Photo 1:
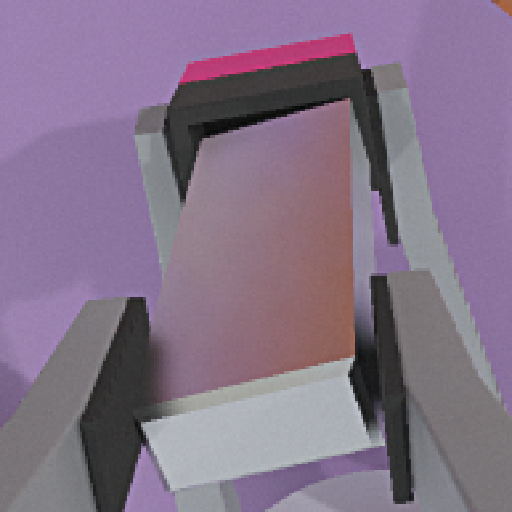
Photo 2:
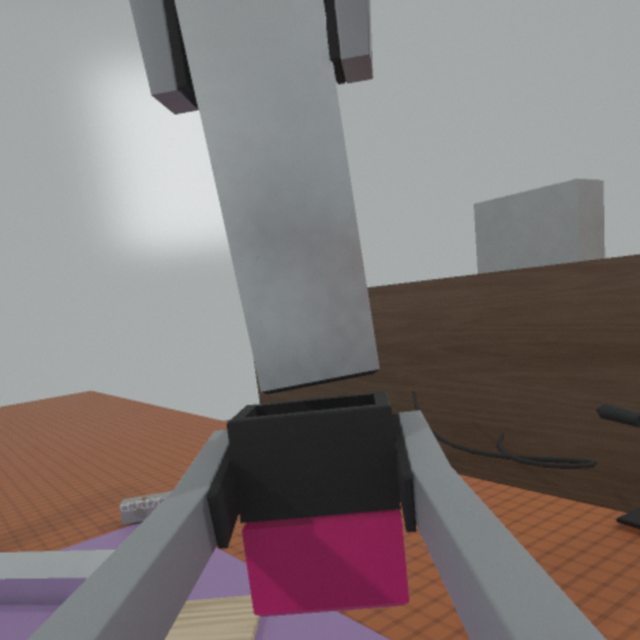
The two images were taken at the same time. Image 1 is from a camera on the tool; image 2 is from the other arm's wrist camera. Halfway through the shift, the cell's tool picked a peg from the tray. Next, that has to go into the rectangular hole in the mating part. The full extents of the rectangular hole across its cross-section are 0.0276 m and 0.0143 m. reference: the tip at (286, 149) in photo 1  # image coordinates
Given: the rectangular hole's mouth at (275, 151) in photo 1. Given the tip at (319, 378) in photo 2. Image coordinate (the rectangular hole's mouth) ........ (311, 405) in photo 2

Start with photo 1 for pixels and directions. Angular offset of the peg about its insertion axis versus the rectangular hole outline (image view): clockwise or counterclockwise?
counterclockwise
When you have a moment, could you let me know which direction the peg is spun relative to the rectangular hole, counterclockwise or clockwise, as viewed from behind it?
Counterclockwise
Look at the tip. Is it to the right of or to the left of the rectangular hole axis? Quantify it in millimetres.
right, 2 mm
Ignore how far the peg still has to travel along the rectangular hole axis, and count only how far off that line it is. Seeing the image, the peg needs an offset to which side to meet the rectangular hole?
The left
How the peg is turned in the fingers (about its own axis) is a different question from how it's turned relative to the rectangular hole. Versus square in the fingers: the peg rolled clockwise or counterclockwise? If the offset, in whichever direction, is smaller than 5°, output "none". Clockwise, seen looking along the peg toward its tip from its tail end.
counterclockwise
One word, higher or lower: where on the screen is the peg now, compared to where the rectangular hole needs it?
higher
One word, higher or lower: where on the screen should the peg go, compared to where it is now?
lower
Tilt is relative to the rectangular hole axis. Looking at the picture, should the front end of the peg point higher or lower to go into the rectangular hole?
lower
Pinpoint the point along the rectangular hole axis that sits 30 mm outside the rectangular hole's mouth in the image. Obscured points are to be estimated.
(271, 205)
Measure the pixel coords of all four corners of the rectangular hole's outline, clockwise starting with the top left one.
(187, 125), (348, 96), (361, 176), (205, 204)
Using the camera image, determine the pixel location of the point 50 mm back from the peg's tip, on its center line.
(270, 304)
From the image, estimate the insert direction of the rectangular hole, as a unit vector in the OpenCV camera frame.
[-0.01, -0.38, 0.93]
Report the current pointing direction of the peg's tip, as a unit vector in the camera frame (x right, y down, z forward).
[0.02, -0.50, 0.86]
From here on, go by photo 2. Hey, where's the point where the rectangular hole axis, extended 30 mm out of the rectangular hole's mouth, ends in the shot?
(295, 265)
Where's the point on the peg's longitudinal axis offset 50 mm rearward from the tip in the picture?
(273, 132)
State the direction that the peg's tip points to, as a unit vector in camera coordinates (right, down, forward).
[0.17, 0.94, 0.30]
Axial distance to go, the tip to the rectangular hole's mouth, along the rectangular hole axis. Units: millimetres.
5 mm
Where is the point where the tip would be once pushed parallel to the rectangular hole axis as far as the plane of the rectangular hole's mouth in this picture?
(322, 403)
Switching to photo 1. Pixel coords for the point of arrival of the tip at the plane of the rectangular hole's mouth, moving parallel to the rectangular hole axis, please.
(286, 140)
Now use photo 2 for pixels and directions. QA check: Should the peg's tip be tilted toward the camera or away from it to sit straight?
The tip should be tilted 7° toward the camera.
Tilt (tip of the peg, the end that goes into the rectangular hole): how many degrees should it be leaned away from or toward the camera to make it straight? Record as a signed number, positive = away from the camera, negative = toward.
-7°
